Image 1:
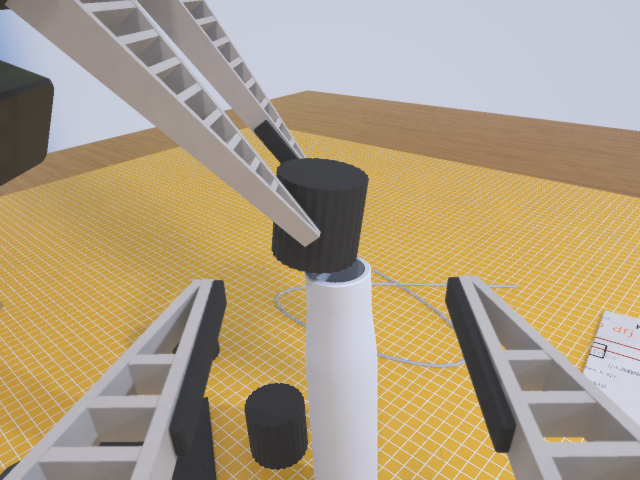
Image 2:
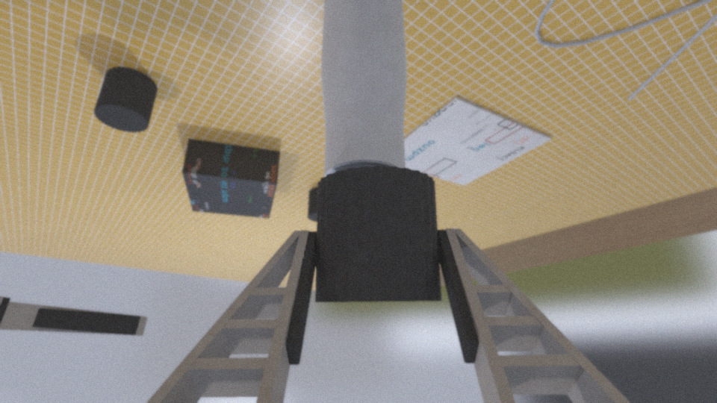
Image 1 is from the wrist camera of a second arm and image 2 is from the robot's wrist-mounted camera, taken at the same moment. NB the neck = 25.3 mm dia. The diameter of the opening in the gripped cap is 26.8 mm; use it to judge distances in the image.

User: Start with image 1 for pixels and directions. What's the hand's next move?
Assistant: Tilt the gripped cap's back end 9 degrees left, pivoting on its leading end. Move the gripped cap 8.5 mm right and 3.8 mm towards the camera. Then slide it straight on.
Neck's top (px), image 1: (337, 268)
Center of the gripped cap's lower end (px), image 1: (314, 251)
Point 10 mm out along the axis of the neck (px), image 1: (336, 244)
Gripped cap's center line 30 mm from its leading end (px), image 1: (322, 177)
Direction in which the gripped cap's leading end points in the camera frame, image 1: [-0.10, 0.89, 0.45]
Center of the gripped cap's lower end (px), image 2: (375, 185)
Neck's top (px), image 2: (365, 181)
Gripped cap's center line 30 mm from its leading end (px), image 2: (377, 295)
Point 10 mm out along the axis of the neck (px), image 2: (365, 211)
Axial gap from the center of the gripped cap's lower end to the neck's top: 5.7 mm
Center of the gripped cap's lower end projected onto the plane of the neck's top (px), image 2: (375, 167)
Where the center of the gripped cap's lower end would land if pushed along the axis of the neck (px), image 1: (315, 264)
